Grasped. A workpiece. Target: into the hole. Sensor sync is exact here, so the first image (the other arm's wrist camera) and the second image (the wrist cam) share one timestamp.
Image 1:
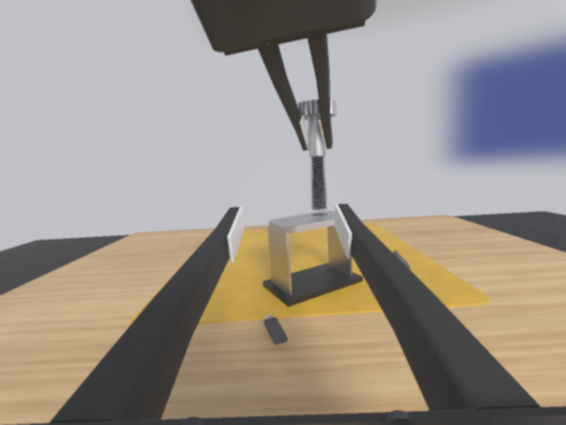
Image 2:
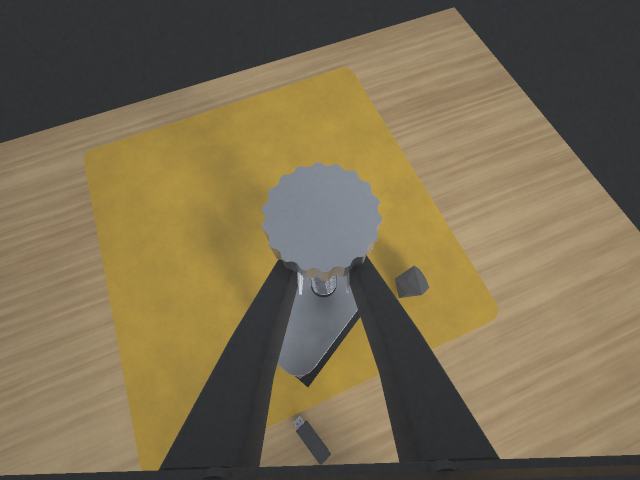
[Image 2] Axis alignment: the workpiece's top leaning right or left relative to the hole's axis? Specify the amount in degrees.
left, 0.1 deg
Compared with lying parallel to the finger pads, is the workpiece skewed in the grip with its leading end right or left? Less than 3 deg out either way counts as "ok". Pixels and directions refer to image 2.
ok
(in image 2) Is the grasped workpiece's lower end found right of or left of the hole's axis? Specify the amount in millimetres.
right, 0.1 mm
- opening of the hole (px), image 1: (319, 214)
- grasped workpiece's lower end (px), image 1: (319, 209)
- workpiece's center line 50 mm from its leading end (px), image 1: (317, 168)
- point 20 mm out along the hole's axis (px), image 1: (319, 198)
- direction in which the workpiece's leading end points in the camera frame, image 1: [0.06, 0.98, 0.17]
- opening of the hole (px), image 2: (323, 284)
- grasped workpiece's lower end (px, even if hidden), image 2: (323, 282)
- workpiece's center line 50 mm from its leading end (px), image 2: (323, 264)
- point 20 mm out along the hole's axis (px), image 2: (323, 278)
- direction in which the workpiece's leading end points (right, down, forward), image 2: [0.01, 0.35, 0.94]
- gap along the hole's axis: 6.6 mm
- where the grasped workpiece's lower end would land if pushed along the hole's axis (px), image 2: (323, 284)
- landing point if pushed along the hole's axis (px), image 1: (319, 214)
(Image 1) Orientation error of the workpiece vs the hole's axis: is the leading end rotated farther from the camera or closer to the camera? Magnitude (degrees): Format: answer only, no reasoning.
closer, 0.2 deg
